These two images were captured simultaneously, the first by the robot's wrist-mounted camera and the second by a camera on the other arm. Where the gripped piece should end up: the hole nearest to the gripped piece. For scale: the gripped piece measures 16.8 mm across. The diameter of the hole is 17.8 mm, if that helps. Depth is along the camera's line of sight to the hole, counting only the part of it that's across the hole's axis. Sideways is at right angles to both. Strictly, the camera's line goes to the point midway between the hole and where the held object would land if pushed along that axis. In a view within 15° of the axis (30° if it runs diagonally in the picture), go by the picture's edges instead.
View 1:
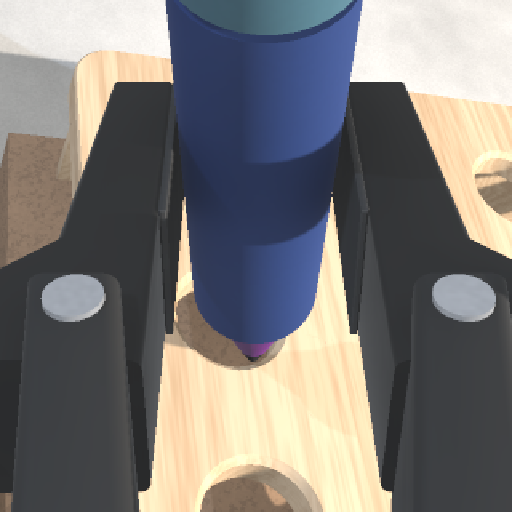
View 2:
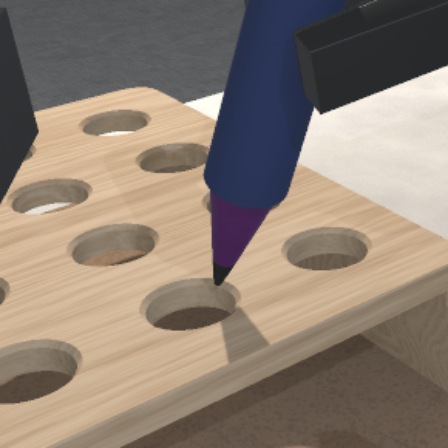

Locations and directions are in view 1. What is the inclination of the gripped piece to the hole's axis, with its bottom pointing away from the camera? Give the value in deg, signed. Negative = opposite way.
18

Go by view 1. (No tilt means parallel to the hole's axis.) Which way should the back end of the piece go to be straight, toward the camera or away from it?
Away from the camera, by 18°.

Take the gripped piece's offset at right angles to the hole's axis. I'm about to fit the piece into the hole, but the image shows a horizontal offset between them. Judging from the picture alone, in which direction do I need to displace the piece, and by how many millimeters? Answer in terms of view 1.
Left, 6.7 mm.

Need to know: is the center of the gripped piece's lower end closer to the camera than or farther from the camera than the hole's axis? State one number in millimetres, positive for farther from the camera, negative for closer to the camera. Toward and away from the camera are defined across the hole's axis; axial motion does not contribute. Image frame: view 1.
-4.8

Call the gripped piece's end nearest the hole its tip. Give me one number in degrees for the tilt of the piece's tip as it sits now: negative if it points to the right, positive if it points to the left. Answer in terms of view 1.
-12°
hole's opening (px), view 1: x=230, y=314
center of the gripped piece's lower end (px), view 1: x=252, y=356
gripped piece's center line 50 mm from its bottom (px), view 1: x=257, y=204
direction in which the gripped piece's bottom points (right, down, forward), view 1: [0.00, 0.53, 0.85]
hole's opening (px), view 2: x=190, y=303
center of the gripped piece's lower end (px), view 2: x=217, y=282
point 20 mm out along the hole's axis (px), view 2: x=181, y=213
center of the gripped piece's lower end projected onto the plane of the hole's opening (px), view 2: x=217, y=284
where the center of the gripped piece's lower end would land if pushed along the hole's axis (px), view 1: x=251, y=358

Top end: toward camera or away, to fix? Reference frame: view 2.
away

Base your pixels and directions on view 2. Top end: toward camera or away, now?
toward

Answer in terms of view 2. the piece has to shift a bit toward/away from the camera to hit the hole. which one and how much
toward, 5.9 mm

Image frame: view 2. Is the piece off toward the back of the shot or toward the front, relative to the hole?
Toward the back

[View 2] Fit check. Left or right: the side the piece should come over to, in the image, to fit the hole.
Left

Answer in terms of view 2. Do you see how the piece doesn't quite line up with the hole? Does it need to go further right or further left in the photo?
It needs to go further left.
